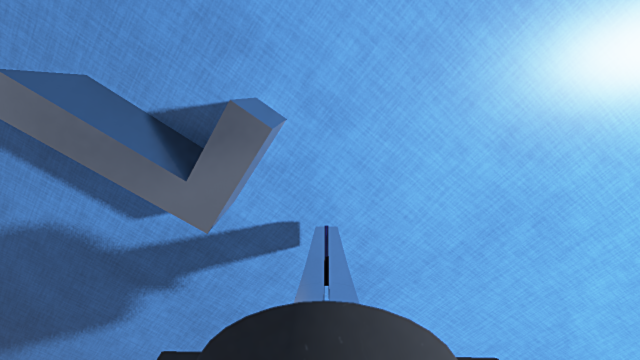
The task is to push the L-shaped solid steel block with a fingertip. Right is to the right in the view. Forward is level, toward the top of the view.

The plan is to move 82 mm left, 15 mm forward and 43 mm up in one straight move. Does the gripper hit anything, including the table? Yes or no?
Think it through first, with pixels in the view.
Path of the gripper's tip: (326, 238) to (113, 268)
Height above the table: 13 mm to 57 mm
Nothing is in the way.
Answer: No

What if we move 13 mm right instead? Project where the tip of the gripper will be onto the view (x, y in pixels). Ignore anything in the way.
(348, 238)

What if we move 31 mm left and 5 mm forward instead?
(271, 231)
